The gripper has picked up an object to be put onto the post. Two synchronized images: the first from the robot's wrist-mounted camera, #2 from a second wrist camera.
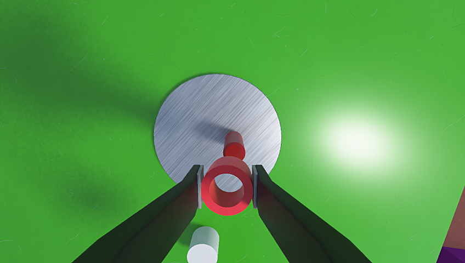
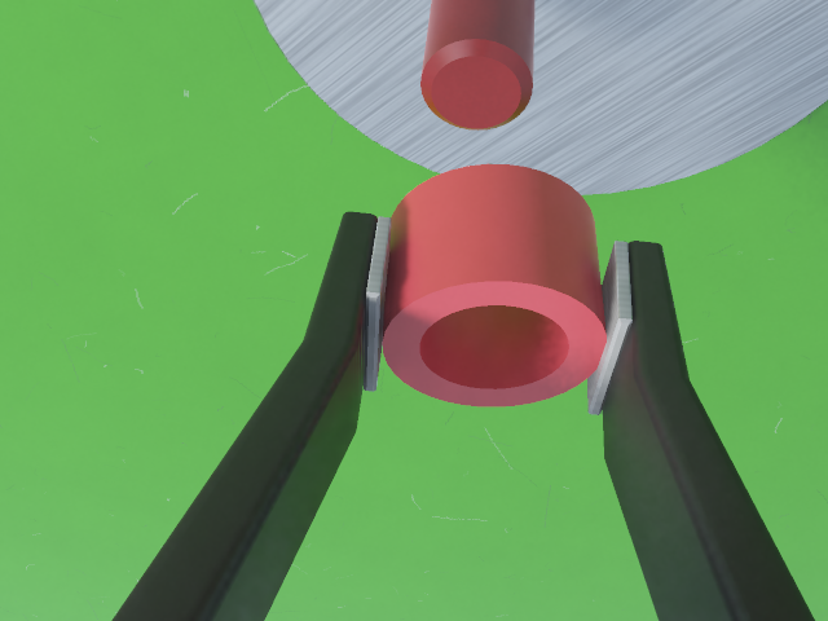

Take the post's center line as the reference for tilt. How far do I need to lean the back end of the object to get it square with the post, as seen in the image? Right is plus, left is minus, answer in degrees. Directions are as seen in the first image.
4°
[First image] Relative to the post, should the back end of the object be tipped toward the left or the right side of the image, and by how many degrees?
Toward the right side, 4 degrees
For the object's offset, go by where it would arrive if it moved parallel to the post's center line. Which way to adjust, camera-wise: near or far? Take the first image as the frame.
Near.
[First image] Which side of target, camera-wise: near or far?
Far.
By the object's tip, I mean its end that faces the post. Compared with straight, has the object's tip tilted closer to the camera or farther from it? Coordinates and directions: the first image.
Farther from the camera.
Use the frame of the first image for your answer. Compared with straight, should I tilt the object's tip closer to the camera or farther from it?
Closer to the camera.
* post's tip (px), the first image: [234, 153]
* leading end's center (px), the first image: [229, 177]
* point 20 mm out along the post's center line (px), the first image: [234, 161]
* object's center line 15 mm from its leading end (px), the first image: [227, 186]
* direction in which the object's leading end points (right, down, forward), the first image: [0.07, -0.10, 0.99]
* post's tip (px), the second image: [475, 93]
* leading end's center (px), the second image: [491, 234]
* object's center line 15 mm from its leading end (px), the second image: [493, 318]
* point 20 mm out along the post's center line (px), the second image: [469, 171]
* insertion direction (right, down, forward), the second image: [0.09, -0.76, 0.64]
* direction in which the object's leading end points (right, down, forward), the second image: [0.03, -0.81, 0.59]
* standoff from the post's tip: 38 mm
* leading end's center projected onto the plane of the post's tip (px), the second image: [500, 73]
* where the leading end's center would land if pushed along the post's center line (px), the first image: [229, 158]
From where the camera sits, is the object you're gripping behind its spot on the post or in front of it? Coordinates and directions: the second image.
In front
